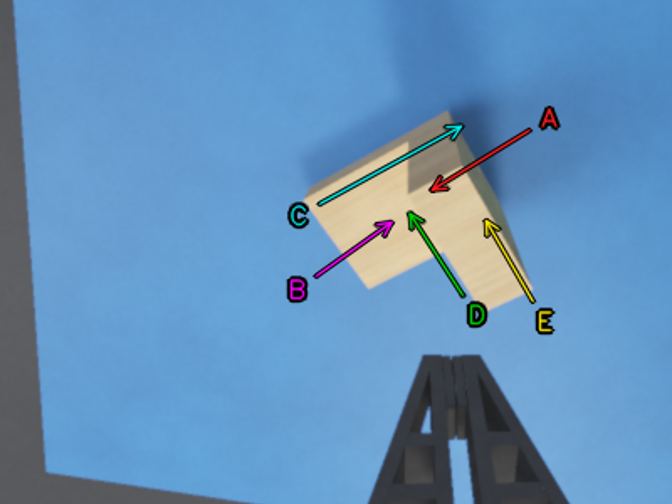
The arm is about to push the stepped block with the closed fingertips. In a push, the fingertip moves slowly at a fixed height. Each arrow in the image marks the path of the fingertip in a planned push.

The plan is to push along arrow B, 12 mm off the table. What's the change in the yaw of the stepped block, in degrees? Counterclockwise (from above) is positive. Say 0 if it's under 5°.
0
